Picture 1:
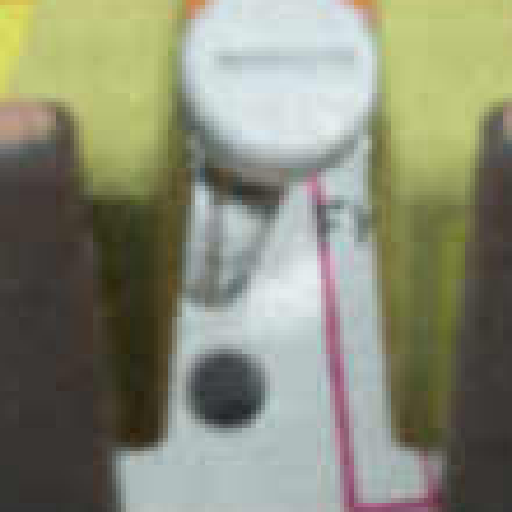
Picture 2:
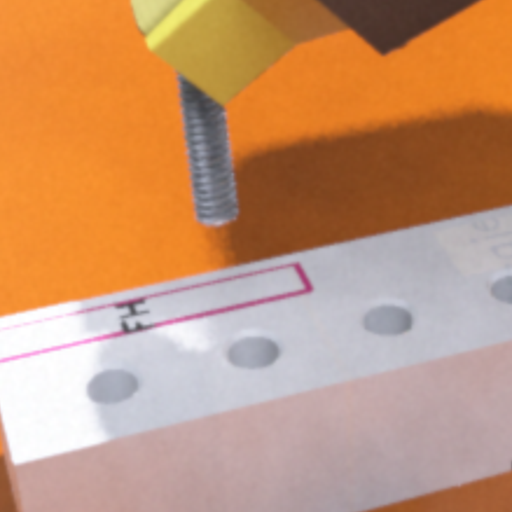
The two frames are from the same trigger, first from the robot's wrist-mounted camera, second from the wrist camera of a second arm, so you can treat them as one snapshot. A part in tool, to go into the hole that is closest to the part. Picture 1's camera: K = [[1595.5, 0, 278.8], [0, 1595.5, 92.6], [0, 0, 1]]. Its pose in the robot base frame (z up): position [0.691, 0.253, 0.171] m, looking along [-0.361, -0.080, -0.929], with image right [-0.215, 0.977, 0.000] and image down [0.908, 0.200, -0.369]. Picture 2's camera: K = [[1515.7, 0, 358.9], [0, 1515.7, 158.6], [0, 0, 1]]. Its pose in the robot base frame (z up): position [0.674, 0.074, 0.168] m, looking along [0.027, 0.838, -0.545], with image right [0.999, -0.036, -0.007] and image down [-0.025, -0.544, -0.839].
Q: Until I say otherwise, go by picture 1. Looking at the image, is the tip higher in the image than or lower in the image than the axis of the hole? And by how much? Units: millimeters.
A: Higher, 4.0 mm
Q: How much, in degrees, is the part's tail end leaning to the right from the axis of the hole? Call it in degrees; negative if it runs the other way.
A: 8
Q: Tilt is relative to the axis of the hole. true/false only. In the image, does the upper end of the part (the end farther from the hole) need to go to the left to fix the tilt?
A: true
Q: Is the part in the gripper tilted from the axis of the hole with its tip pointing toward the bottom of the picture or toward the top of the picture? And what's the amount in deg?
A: Down, 2°
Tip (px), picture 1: (211, 274)
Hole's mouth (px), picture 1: (228, 388)
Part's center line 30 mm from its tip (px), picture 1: (261, 129)
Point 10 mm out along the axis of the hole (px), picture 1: (224, 364)
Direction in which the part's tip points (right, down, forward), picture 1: [-0.14, 0.40, 0.91]
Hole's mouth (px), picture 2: (253, 348)
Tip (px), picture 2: (217, 216)
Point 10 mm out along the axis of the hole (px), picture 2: (250, 293)
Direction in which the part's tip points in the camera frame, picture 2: [0.07, 0.90, 0.43]
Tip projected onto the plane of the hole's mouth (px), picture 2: (226, 355)
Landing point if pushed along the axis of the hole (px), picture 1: (221, 344)
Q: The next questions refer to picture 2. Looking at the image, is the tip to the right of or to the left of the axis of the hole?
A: Left
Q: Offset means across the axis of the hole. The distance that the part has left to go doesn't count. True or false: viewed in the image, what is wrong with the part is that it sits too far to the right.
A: False
